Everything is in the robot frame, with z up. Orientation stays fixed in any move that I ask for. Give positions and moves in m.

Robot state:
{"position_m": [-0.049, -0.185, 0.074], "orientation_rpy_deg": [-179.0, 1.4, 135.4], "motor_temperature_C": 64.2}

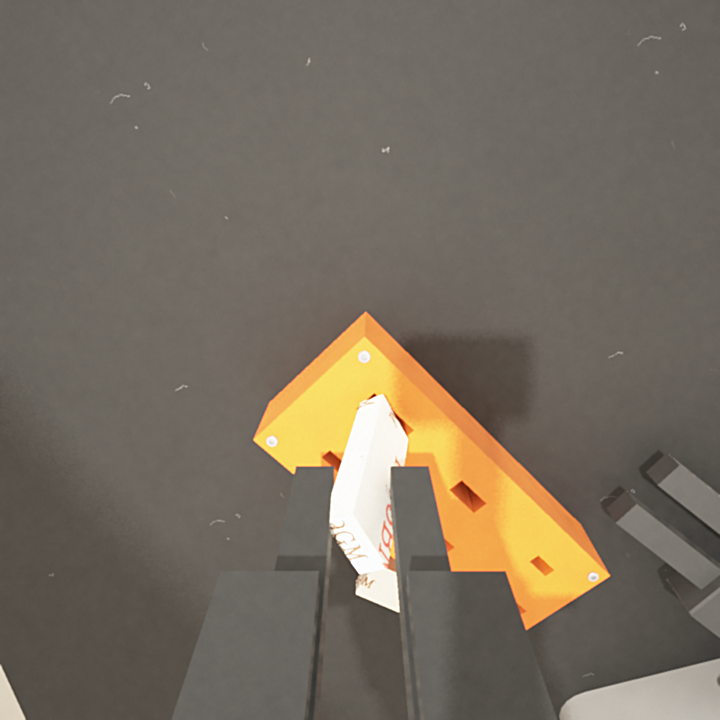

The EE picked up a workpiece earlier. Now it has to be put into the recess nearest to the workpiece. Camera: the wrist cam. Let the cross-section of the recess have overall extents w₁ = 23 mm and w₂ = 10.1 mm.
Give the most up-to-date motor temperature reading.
64.2 C
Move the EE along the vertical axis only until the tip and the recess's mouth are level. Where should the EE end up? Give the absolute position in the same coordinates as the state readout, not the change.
[-0.049, -0.185, 0.069]
